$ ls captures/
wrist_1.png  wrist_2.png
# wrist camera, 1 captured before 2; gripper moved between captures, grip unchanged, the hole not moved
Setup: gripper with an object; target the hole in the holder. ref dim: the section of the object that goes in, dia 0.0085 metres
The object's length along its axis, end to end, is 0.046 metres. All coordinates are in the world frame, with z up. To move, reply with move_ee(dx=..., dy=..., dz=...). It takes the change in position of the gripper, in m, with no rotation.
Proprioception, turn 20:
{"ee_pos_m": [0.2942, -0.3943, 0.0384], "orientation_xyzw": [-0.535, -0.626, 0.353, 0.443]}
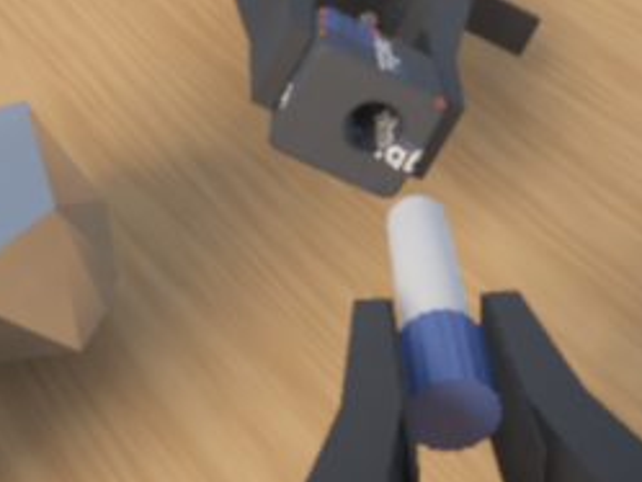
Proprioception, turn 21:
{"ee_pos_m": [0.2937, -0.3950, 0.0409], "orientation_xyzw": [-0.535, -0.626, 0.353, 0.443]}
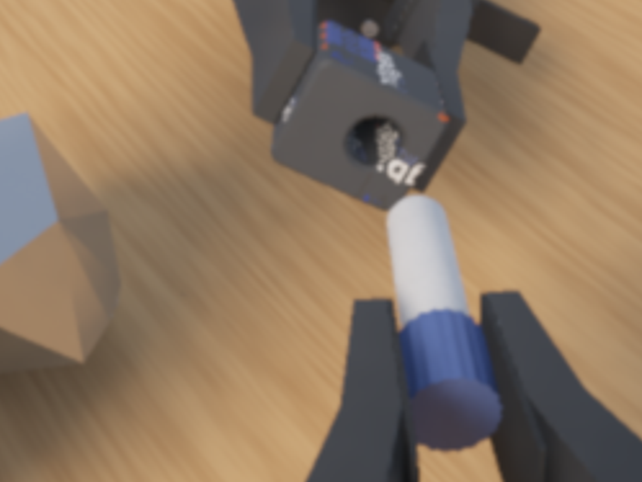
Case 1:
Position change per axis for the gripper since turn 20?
[-0.0005, -0.0007, 0.0025]
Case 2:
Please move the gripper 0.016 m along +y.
move_ee(dx=0.0000, dy=0.0160, dz=0.0000)
